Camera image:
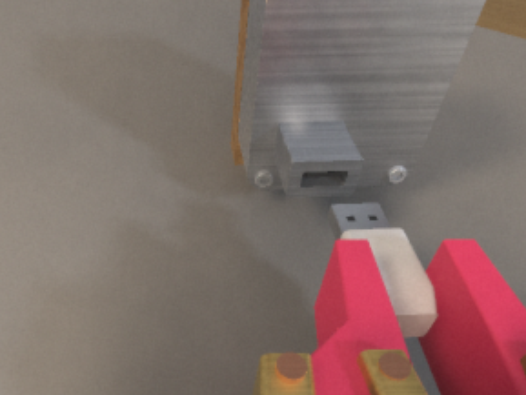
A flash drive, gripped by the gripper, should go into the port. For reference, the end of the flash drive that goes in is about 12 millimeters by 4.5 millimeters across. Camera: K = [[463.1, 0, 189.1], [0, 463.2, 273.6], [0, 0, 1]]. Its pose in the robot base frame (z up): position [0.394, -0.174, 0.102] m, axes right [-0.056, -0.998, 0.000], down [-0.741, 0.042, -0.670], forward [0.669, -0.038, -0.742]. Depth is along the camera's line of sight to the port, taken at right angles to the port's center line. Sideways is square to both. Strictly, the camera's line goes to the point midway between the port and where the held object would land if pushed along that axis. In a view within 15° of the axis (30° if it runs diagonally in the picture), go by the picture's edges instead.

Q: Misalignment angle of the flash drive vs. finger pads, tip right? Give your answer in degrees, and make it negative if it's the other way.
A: -3
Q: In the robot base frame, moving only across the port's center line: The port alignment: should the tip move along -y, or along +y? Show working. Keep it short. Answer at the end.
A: Move right ≈ -3.5 mm, along [0.00, -0.86, 0.50]
Move to the far side ≈ 0.8 mm, along [0.00, -0.50, -0.86]
y: -3.5 × -0.86 + 0.8 × -0.5 = 2.6 mm
Final answer: +y
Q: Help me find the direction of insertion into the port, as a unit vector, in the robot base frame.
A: [1.00, 0.00, 0.00]
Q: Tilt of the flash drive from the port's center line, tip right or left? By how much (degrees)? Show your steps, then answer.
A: Tip at (352, 210)
30 mm back along its center line: (394, 304)
If it were straight, that would be at (394, 304)
The difference has a component of 0.4 px left
At about 5.2 px/mm, that's 0.4 / 5.2 = 0.1 mm
Its rear end leans asin(0.1 / 30) = 0° that way
Final answer: 0°
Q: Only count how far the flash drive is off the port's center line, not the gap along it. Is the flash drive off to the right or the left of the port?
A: It's off to the right.
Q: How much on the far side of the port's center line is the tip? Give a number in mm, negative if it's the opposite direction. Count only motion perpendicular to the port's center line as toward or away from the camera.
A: -0.8
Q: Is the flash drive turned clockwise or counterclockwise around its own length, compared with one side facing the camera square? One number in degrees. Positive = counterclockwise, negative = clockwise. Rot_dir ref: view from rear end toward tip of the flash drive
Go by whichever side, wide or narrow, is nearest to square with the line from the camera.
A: -31
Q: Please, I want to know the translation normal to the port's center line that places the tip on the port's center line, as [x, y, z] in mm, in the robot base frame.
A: [0.0, 2.6, -2.4]
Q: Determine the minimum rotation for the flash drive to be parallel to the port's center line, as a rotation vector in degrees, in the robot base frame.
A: [0, 0, 0]
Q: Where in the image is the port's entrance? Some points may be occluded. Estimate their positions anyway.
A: (323, 179)
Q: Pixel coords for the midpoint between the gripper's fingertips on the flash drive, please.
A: (388, 276)
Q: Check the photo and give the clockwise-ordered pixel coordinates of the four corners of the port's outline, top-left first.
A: (303, 172), (348, 170), (344, 185), (299, 187)
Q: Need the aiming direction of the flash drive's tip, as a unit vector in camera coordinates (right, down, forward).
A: [-0.05, -0.74, 0.67]
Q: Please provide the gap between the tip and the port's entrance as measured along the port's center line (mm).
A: 16.1 mm
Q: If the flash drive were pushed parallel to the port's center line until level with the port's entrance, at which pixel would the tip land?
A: (335, 171)
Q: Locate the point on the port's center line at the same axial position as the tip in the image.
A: (339, 217)
